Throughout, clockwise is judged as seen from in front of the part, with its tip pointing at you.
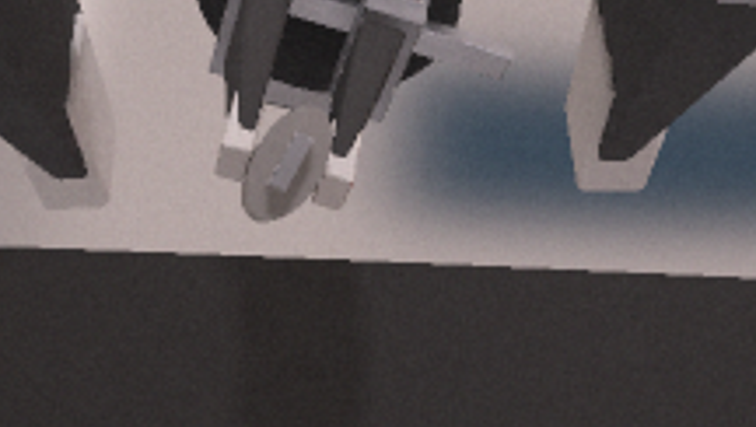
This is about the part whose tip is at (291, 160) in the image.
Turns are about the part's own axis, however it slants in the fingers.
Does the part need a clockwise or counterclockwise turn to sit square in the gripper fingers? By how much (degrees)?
Counterclockwise, 12°

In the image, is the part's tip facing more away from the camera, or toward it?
Toward
